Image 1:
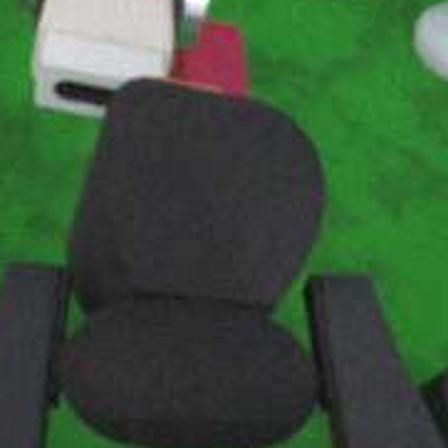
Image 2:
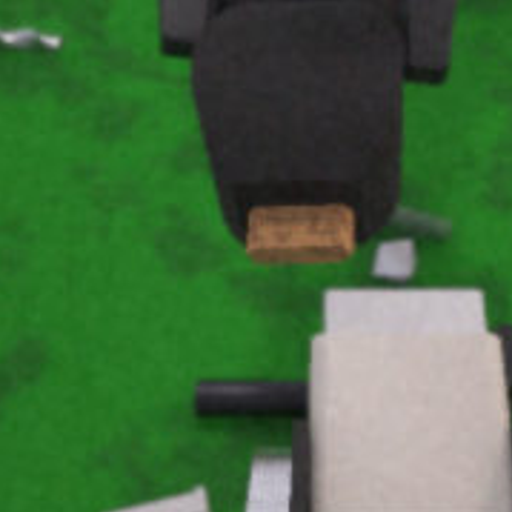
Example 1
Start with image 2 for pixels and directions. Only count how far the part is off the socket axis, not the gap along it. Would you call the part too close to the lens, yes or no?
Yes

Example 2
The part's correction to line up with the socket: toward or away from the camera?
Away

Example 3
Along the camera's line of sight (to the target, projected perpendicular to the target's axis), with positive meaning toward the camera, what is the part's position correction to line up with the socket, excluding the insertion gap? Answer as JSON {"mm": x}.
{"mm": -7.6}

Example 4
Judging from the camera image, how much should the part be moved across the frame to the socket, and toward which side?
12.6 mm toward the right

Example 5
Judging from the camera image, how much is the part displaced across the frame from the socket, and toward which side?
12.6 mm toward the left
